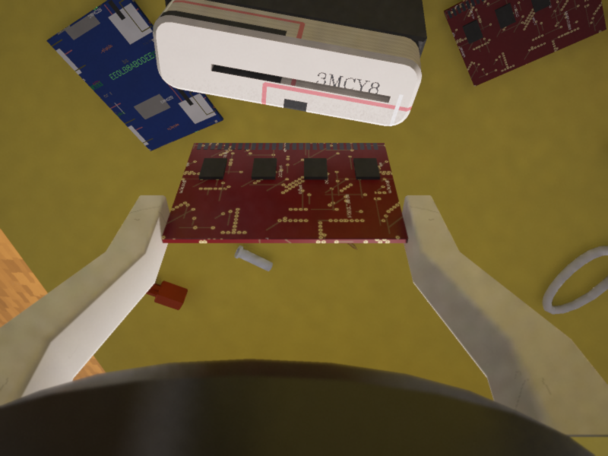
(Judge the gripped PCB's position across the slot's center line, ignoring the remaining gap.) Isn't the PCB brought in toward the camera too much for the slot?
No
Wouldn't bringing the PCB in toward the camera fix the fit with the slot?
Yes
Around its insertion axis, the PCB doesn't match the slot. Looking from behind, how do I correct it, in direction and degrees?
Clockwise by 8°
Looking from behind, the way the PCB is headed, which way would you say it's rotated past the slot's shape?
Counterclockwise.
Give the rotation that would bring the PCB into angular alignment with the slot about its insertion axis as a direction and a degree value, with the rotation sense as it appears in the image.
clockwise 8 deg
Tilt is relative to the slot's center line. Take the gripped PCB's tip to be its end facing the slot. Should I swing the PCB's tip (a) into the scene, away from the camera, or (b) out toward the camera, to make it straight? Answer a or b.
b
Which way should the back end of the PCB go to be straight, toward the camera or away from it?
Away from the camera, by 8°.
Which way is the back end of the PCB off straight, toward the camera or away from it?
Toward the camera, by 8°.
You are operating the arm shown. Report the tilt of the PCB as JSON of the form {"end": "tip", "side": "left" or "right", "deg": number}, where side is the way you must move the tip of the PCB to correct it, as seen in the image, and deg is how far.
{"end": "tip", "side": "right", "deg": 5}
